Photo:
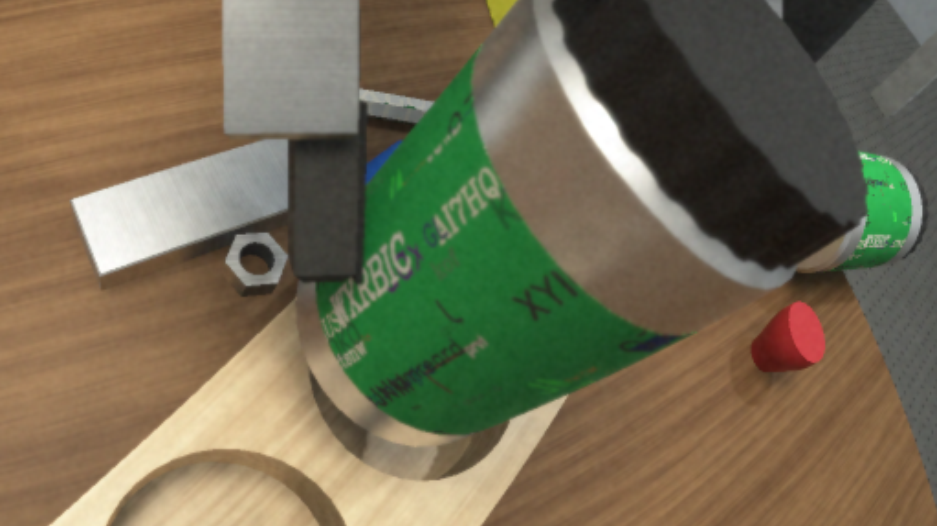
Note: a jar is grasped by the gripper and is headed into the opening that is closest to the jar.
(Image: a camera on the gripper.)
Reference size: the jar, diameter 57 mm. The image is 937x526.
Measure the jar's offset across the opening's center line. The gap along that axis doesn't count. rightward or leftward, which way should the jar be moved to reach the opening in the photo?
rightward

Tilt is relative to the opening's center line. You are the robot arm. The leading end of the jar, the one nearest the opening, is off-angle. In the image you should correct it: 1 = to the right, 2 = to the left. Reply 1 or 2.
1

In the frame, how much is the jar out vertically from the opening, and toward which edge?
4.1 mm, toward the top edge

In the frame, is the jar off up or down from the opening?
up

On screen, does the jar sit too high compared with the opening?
Yes
